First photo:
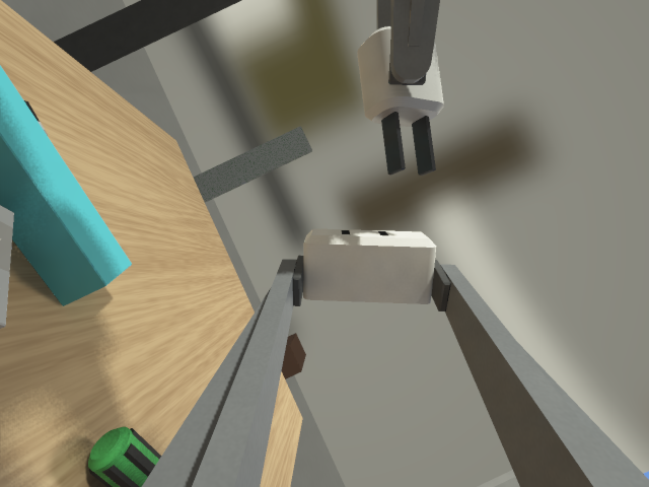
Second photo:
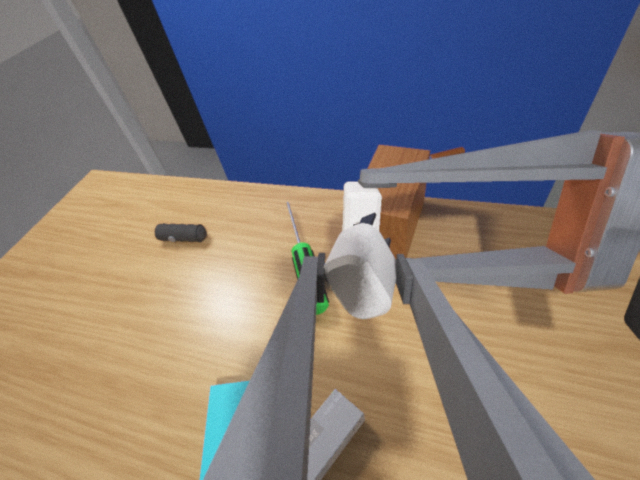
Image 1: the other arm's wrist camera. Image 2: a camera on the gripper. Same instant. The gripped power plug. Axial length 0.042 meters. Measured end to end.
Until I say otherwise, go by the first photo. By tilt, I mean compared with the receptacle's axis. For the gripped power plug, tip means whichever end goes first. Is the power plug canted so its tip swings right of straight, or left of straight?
Right

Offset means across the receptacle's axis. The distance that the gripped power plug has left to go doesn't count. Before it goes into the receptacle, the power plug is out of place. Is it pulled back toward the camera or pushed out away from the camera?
Pulled back

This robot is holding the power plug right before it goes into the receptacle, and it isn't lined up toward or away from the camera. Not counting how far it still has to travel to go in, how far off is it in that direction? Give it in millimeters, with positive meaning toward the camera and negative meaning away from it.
+2 mm

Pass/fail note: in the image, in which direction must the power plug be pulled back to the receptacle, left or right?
Left

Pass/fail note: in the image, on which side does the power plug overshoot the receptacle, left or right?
Right

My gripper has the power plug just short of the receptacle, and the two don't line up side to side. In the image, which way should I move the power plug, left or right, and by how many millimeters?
Left, 14 mm

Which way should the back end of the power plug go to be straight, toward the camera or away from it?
Toward the camera, by 14.1°.

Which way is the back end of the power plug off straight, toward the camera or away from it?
Away from the camera, by 14.1°.

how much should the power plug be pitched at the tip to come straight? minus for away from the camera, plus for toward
-14.1°
